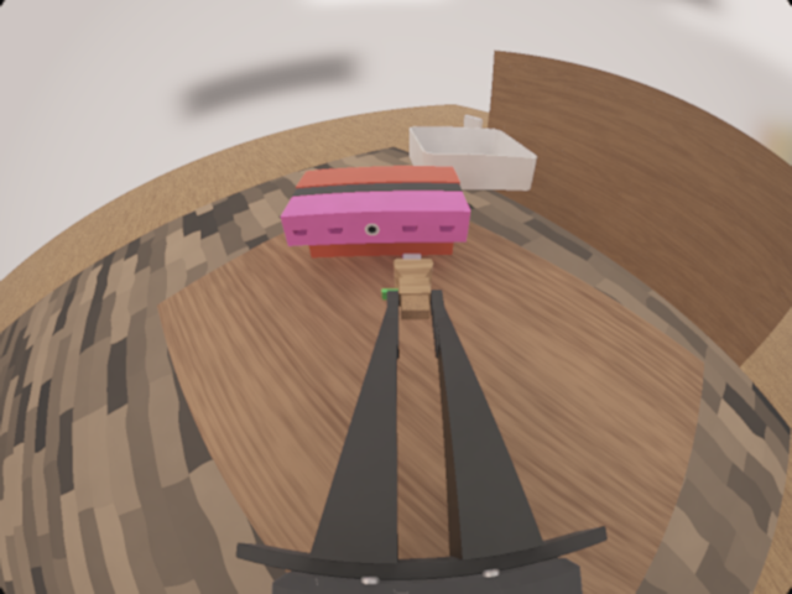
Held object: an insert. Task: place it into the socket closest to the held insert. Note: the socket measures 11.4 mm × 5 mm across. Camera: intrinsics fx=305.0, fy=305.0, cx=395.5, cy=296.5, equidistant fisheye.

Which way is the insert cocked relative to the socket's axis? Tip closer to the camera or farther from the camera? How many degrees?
0°

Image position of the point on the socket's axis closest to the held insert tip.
(411, 256)

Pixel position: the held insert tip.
(411, 256)

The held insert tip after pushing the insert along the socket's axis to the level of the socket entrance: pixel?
(409, 228)

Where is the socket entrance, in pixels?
(409, 228)
